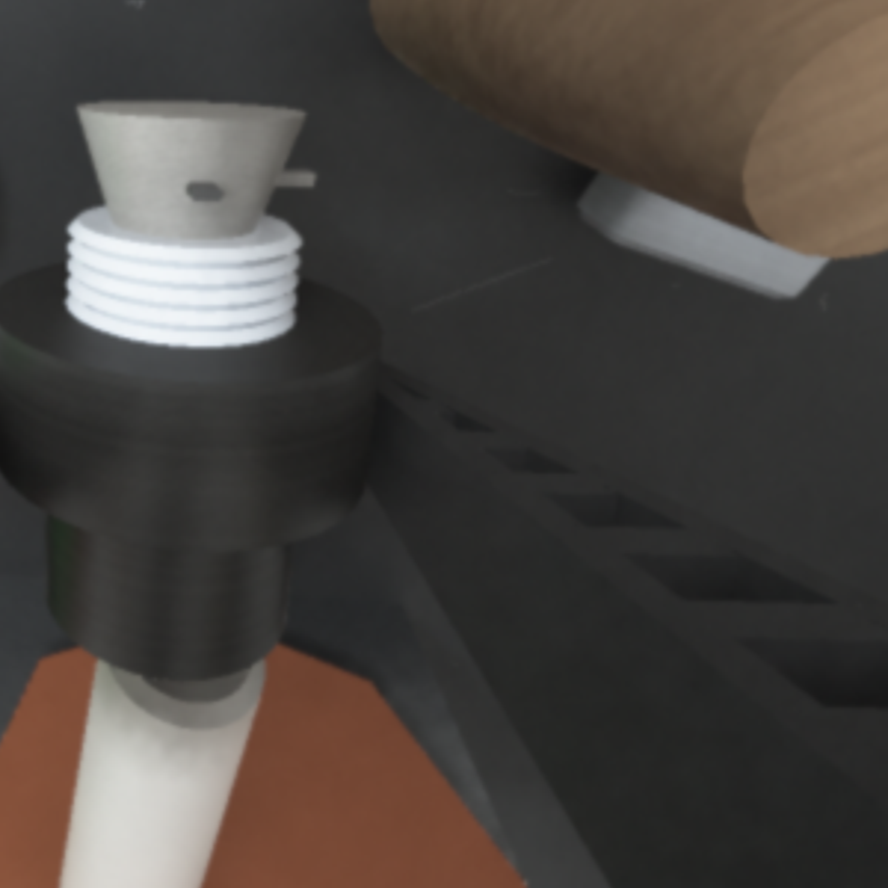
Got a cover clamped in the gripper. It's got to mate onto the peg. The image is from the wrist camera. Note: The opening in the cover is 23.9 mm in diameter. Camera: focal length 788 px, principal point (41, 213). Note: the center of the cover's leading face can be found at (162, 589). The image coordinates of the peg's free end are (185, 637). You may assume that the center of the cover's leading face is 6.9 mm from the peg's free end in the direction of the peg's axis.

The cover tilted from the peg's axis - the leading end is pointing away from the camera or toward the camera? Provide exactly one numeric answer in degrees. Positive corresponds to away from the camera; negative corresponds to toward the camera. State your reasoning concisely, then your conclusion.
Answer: If it were straight, the cover would be seen about 41° from end-on
It's seen about 53° from end-on
Its tail end leans 53 - 41 = 12° away from the camera, so its leading end points toward the camera
Answer: -12

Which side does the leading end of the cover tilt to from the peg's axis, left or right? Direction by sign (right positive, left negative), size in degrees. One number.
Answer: 8

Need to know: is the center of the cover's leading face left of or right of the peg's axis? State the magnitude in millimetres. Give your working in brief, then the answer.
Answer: Leading end at (162, 589), peg at (185, 637)
Gap along the axis ≈ 6.9 mm
Pushed straight on, it lands at (155, 624)
Its miss has a component of 32.1 px left
Scale that way ≈ 7.66 px/mm
Offset = 32.1 / 7.66 = 4.2 mm
Answer: left, 4.2 mm

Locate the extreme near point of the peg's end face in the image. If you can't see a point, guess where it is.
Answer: (172, 698)

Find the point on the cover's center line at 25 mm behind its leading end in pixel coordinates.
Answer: (172, 416)

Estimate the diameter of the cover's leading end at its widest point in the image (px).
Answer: 245 px

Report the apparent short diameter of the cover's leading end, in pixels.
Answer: 159 px

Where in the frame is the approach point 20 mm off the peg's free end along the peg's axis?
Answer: (210, 530)
